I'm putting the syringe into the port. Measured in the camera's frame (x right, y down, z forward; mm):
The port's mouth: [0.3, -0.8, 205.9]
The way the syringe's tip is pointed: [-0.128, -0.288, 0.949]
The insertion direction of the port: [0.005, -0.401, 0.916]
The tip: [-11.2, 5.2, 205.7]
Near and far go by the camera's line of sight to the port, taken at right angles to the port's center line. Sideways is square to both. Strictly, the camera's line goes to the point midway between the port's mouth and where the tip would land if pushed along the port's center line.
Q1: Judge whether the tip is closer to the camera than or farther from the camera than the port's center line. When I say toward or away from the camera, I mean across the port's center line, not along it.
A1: farther
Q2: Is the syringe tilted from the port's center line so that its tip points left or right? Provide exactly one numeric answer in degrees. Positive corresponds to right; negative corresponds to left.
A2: -7
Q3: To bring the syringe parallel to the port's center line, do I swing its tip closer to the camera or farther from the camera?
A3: closer
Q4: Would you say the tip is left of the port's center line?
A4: yes
